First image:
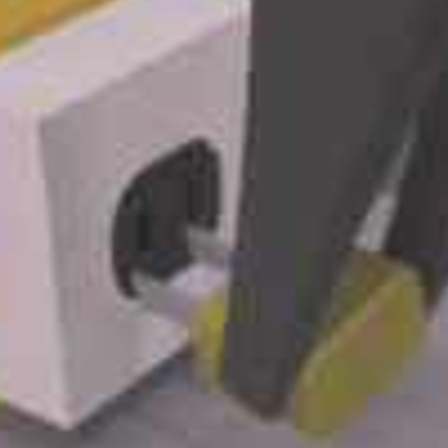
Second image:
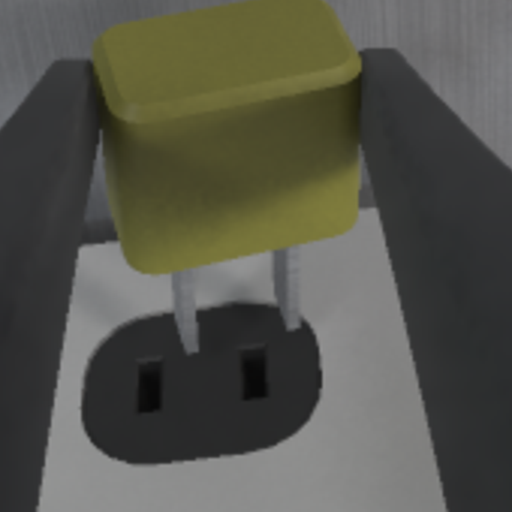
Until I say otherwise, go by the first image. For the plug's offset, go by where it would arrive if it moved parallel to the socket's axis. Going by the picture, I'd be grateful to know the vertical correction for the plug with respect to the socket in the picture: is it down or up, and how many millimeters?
Up, 7 mm
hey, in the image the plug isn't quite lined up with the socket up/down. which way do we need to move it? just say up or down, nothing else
up
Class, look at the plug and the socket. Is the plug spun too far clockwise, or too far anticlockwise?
anticlockwise
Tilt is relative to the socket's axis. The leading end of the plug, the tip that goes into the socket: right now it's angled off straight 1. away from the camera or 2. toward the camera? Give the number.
1
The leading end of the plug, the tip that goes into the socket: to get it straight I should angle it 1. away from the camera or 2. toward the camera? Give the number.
2
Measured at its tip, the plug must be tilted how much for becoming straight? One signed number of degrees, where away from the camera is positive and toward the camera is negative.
-6°
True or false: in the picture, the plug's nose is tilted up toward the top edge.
True
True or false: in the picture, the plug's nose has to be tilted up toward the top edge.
False
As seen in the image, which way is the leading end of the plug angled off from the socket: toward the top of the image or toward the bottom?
top
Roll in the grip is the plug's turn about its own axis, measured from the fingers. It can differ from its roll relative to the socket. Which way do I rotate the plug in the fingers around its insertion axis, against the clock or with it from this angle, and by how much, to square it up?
With the clock, 14°
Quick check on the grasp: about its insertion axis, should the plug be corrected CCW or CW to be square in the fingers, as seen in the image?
CW
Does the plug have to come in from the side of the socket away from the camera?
No
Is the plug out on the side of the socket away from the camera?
No
